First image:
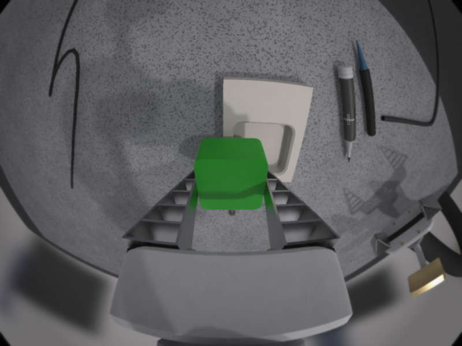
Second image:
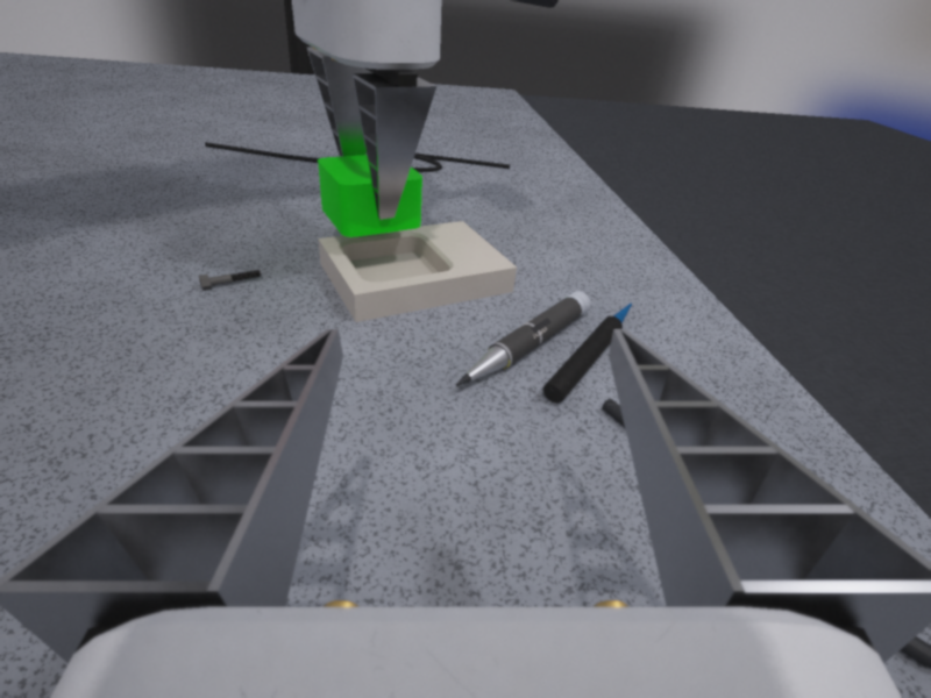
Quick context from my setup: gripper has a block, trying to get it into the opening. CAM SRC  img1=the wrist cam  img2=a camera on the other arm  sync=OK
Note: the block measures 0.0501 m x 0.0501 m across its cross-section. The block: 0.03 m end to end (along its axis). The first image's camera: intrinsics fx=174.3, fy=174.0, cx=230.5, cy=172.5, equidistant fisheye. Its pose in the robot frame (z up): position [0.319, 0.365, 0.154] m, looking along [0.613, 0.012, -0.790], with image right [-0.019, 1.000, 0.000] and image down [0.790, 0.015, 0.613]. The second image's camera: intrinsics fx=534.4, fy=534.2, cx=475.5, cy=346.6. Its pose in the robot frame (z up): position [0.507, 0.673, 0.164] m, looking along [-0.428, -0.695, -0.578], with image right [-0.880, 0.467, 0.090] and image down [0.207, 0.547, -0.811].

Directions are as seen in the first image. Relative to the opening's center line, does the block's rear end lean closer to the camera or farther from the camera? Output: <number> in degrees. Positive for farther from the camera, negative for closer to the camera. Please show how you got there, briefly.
Leading end at (230, 164)
30 mm back along its center line: (231, 187)
If it were straight, that would be at (231, 187)
The difference has a component of 0.0 px closer to the camera
At about 1.02 px/mm, that's 0.0 / 1.02 = 0.0 mm
Its rear end leans asin(0.0 / 30) = 0° that way
Final answer: 0

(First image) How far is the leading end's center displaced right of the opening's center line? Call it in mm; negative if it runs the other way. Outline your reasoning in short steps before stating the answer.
Leading end at (230, 164), opening at (262, 151)
Gap along the axis ≈ 13.5 mm
Pushed straight in, it lands at (230, 155)
Its miss has a component of 31.4 px left
Scale that way ≈ 1.08 px/mm
Offset = 31.4 / 1.08 = 29.1 mm
Final answer: -29.1

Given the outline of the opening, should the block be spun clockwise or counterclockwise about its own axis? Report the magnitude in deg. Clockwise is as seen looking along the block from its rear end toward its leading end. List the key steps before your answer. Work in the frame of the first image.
Across its leading end, its midline runs from (202, 164) to (259, 164)
Matched to the opening, that would run from (202, 163) to (259, 164)
So it's rolled about 1° counterclockwise
Final answer: Clockwise, 1°

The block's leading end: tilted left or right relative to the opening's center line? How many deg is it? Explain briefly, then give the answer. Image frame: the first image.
Leading end at (230, 164)
30 mm back along its center line: (231, 187)
If it were straight, that would be at (231, 187)
The difference has a component of 0.0 px left
At about 1.36 px/mm, that's 0.0 / 1.36 = 0.0 mm
Its rear end leans asin(0.0 / 30) = 0° that way
Final answer: 0°

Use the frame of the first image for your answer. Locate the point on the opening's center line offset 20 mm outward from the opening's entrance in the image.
(265, 163)

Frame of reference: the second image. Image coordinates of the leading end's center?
(370, 217)

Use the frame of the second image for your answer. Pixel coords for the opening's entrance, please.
(395, 255)

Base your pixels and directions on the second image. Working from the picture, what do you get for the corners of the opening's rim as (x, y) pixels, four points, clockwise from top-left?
(338, 242), (419, 232), (454, 268), (367, 282)

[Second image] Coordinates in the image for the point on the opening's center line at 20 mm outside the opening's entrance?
(395, 223)

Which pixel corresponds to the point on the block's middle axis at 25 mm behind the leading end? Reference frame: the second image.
(369, 177)

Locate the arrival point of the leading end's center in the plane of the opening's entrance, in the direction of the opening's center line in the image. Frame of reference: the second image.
(371, 237)

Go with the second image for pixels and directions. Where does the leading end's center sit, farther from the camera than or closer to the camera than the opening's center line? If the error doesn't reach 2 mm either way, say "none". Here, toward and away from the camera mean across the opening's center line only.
Farther
